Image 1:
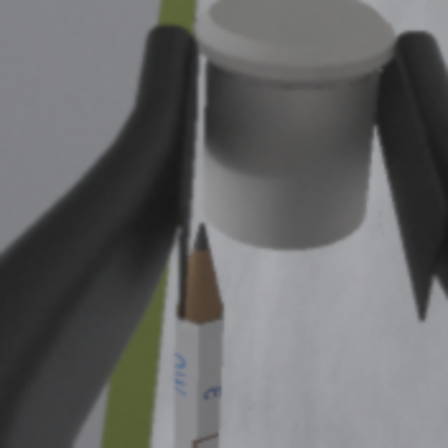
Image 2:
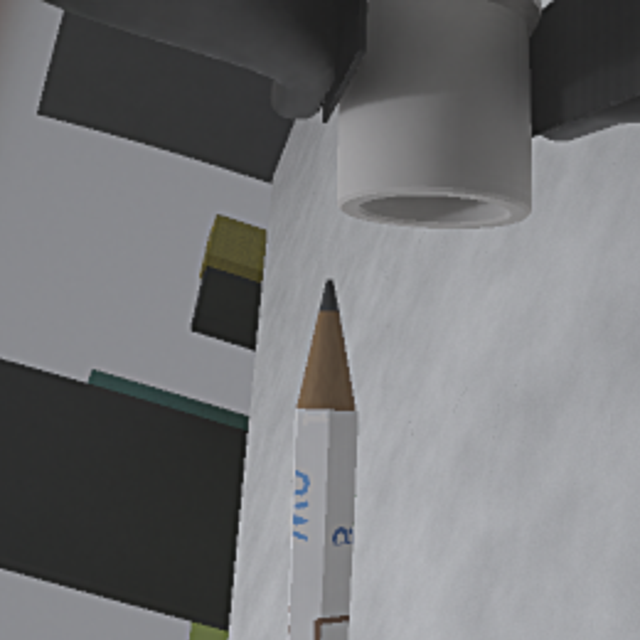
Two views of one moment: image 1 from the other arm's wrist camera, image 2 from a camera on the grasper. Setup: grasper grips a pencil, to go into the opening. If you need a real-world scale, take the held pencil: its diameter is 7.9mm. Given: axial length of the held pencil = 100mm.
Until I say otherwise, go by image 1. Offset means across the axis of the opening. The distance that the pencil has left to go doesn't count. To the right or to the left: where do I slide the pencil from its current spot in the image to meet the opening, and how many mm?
To the right, 11 mm
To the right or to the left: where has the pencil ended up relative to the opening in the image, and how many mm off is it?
To the left, 11 mm
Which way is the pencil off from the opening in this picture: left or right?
left
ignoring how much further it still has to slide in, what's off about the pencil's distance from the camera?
it's too far
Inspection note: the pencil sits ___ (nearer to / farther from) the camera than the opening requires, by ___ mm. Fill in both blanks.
Farther from, 7 mm
